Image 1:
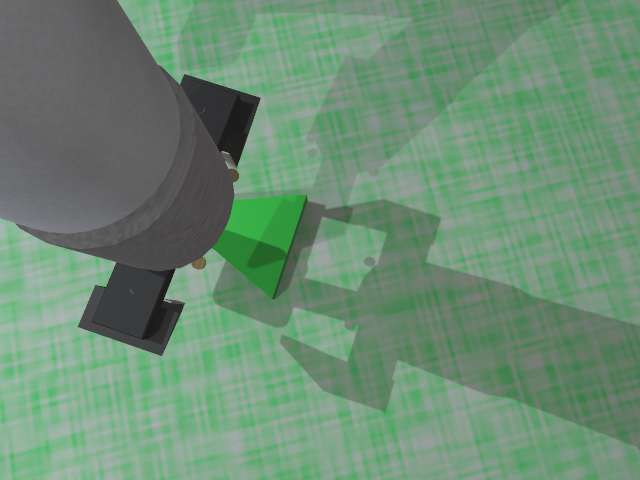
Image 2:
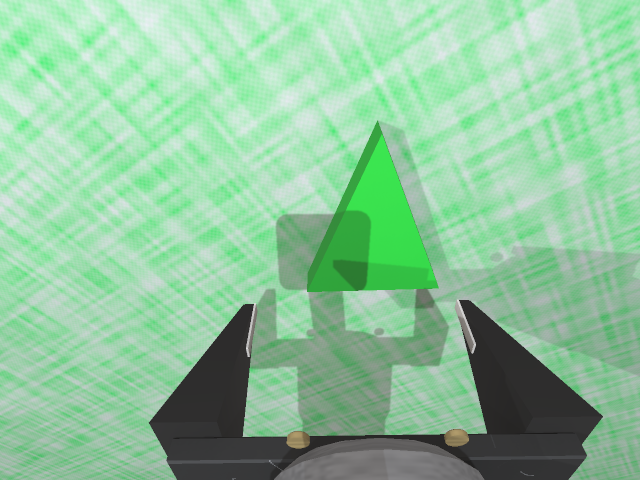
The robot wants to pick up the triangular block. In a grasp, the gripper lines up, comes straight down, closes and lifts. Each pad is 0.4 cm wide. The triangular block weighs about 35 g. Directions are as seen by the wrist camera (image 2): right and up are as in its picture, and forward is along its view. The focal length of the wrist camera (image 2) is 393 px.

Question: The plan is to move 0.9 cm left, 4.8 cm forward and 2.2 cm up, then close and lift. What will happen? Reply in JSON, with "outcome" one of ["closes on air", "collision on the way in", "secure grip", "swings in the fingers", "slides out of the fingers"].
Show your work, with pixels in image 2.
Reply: Open fingertips: (255, 243) and (403, 240)
Their height above the table: 0.7 cm
Way in: a finger hits the triangular block at (407, 247).
Answer: {"outcome": "collision on the way in"}
